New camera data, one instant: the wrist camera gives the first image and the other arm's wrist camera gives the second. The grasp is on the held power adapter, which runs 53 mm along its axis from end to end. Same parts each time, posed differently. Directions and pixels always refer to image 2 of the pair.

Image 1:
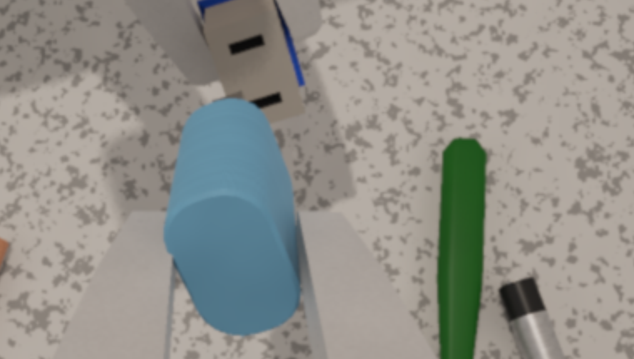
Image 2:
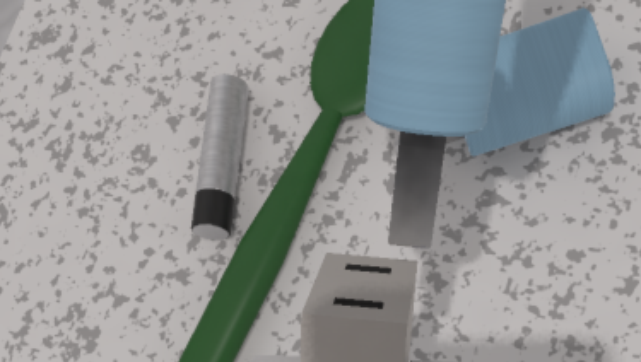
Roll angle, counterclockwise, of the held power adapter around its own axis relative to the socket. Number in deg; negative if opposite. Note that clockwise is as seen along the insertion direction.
3

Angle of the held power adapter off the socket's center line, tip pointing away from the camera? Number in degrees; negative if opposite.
0

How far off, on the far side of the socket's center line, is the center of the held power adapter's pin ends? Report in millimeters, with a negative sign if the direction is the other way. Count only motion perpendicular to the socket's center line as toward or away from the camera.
7

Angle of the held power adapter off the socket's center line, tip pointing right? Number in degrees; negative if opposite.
-2

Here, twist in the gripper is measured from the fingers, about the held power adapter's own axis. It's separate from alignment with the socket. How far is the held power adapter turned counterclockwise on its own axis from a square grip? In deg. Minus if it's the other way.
22
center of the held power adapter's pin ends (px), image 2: (409, 230)
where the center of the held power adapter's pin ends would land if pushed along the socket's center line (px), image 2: (406, 269)
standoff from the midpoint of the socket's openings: 6 mm

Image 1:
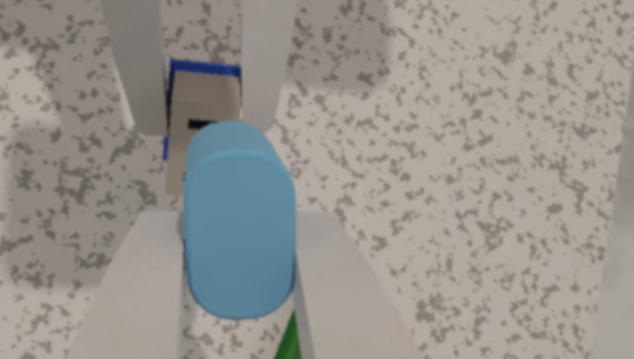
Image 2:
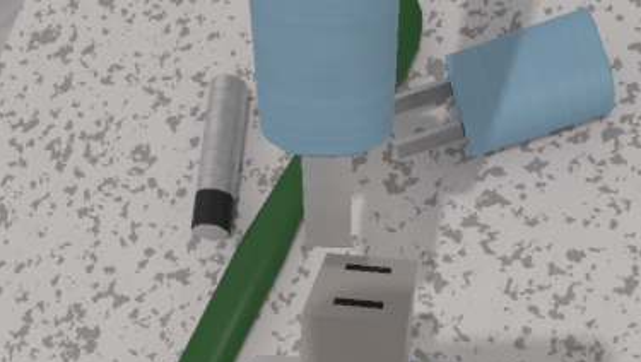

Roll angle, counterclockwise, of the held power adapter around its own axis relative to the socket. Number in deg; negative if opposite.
7

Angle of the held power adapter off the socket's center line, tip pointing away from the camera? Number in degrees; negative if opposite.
16

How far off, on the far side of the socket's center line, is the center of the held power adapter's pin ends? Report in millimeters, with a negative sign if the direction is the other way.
0

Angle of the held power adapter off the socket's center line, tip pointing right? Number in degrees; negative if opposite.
2

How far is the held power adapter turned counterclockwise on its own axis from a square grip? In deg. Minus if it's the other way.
2
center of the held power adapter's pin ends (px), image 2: (329, 218)
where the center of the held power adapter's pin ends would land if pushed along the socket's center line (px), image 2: (328, 282)
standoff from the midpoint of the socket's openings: 10 mm

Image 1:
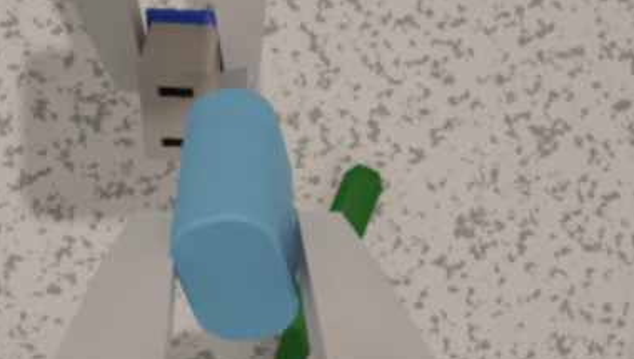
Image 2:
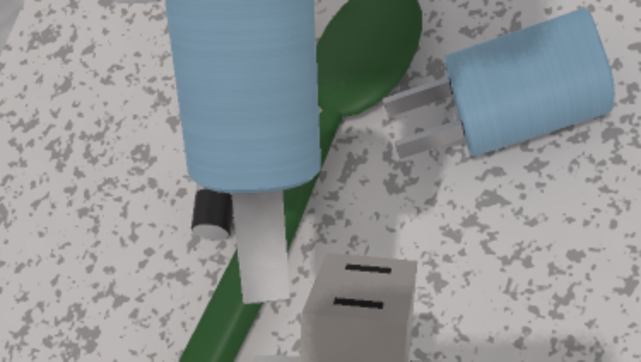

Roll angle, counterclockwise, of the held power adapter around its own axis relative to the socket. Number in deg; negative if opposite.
16

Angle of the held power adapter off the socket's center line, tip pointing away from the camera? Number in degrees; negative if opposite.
3

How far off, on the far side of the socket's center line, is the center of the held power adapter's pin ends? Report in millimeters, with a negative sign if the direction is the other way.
-5

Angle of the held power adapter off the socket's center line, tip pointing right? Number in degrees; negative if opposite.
3

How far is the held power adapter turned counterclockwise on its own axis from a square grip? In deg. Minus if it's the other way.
17
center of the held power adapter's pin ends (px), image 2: (263, 280)
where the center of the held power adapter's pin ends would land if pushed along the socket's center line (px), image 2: (263, 296)
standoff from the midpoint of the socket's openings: 3 mm

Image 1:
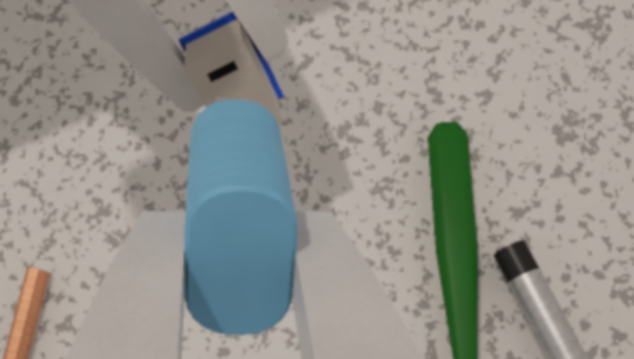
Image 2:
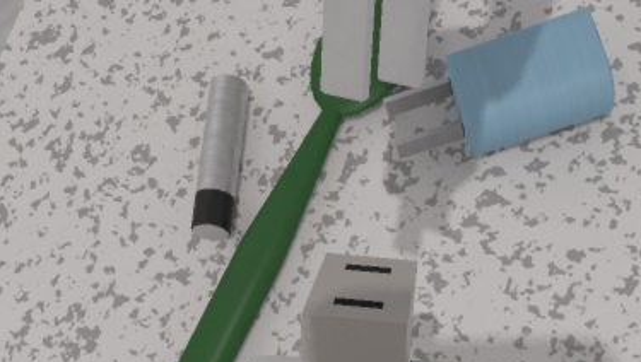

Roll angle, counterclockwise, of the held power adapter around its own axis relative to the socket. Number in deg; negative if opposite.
-28

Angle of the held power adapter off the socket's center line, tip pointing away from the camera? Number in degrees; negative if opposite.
-1

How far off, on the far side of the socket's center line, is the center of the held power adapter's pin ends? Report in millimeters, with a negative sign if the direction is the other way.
-3

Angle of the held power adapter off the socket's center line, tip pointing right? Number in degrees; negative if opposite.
-1

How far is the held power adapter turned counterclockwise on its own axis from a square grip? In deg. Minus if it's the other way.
-1
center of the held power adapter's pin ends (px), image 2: (373, 90)
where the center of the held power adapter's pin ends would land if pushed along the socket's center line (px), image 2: (362, 292)
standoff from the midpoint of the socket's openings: 28 mm

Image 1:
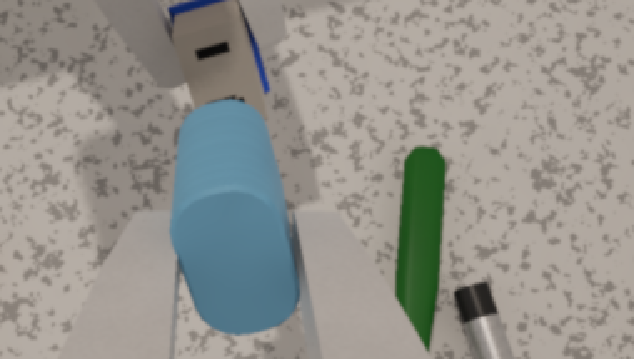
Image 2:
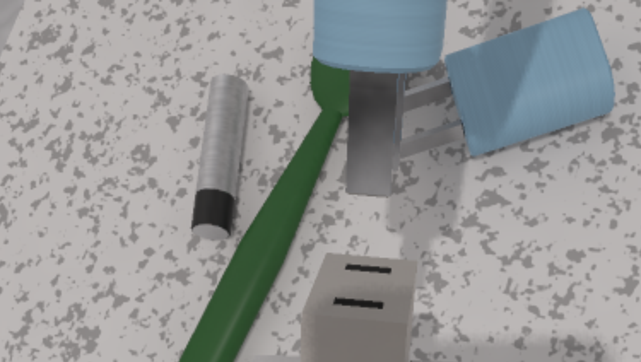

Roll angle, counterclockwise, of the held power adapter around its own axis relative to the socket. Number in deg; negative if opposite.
-1

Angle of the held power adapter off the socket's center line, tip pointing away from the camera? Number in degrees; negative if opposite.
0

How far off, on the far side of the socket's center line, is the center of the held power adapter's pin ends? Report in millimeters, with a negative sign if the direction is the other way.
6

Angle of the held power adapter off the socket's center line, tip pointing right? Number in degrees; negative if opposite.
0

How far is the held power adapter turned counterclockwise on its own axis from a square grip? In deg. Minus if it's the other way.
16
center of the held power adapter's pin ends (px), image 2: (373, 181)
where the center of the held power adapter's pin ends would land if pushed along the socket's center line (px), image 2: (368, 268)
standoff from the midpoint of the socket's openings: 14 mm
